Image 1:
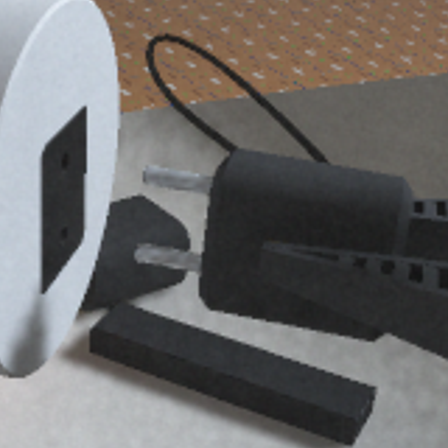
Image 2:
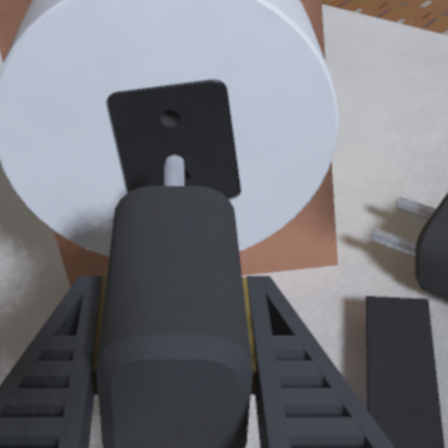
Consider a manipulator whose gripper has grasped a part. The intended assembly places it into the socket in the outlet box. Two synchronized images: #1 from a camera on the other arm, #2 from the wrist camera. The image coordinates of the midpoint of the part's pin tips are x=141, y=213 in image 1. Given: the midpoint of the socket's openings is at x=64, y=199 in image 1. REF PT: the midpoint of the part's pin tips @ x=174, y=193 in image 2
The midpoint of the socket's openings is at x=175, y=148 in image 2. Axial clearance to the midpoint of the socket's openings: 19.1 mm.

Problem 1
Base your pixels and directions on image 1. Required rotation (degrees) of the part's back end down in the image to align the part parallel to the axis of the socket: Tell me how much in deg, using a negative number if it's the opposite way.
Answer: 0
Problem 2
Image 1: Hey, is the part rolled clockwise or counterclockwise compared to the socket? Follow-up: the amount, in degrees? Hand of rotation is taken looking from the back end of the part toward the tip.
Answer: 9 degrees clockwise
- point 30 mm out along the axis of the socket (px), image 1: x=186, y=221
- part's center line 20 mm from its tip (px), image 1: x=224, y=228
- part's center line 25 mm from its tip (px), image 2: x=174, y=268
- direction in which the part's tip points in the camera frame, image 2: [0.00, -0.48, 0.88]
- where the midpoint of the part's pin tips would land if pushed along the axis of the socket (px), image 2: x=174, y=148
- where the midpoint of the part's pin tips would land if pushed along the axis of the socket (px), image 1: x=64, y=200
